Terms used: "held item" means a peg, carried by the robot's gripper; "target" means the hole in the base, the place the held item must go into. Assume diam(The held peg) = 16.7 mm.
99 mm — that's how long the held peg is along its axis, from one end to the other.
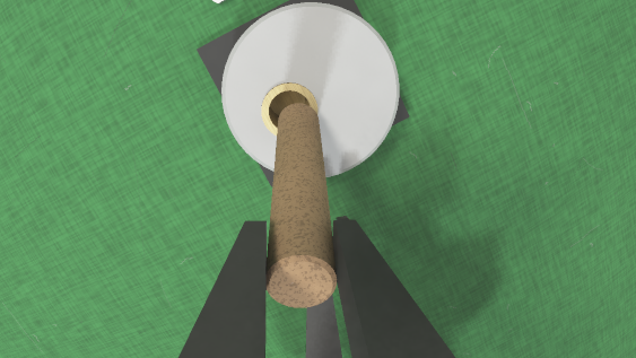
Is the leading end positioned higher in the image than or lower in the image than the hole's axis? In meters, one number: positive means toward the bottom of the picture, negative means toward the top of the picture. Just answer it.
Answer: 0.0028

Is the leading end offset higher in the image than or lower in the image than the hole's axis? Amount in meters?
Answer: lower, 0.0028 m

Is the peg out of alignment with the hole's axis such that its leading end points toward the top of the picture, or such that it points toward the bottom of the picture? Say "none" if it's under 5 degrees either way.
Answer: up

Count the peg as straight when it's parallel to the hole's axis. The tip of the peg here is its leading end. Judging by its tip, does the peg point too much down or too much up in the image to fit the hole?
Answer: up

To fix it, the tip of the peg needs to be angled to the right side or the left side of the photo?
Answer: It needs to be angled to the left side.

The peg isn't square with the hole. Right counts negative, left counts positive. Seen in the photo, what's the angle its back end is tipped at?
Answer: 3°
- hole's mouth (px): (289, 111)
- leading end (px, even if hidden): (298, 121)
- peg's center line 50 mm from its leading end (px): (299, 181)
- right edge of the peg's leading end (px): (316, 121)
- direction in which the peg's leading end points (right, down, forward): [0.04, -0.38, 0.93]

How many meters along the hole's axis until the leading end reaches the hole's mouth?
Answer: Unclear when looking along the axis: about 0.0000 to 0.0160 m. A side view would settle it.
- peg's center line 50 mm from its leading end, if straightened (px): (307, 153)
